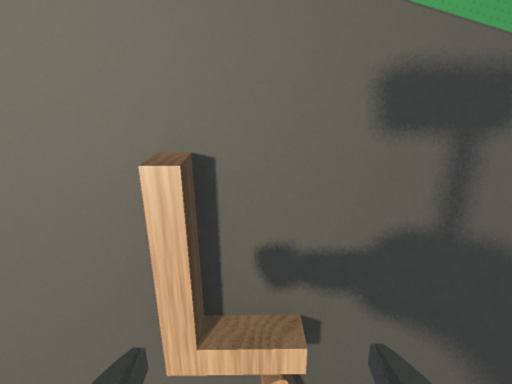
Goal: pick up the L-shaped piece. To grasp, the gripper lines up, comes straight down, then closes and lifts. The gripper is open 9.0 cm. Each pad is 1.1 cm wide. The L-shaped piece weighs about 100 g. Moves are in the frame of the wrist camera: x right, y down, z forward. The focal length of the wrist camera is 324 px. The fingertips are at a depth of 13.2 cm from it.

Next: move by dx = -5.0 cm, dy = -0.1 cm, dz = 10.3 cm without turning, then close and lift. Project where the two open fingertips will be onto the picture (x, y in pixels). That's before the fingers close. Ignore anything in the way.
(125, 284) and (250, 282)

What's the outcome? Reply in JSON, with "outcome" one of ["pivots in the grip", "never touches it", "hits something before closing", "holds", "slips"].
{"outcome": "holds"}

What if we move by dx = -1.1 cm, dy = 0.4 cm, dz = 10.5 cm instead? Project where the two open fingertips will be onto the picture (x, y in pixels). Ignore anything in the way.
(179, 289) and (303, 287)

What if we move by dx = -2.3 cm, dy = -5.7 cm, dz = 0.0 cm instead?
(90, 217) and (312, 214)

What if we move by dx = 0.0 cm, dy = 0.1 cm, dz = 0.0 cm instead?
(147, 360) and (368, 356)

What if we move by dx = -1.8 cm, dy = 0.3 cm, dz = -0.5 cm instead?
(95, 373) and (326, 369)

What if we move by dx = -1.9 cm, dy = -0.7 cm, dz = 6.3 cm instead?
(150, 292) and (300, 289)

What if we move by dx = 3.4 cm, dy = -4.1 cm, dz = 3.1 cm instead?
(235, 245) and (414, 242)

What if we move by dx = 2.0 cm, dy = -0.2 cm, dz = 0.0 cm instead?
(196, 353) and (418, 350)
